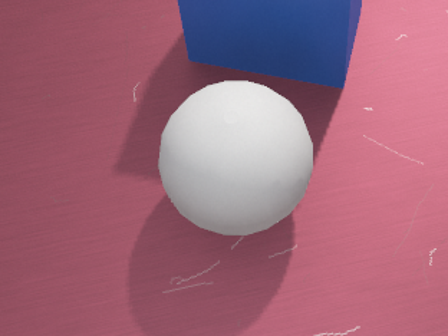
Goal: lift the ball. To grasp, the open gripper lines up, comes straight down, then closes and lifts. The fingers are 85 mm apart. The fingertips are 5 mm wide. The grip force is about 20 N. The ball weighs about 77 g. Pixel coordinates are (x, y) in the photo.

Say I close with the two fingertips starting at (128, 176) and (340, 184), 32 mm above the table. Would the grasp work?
Yes.
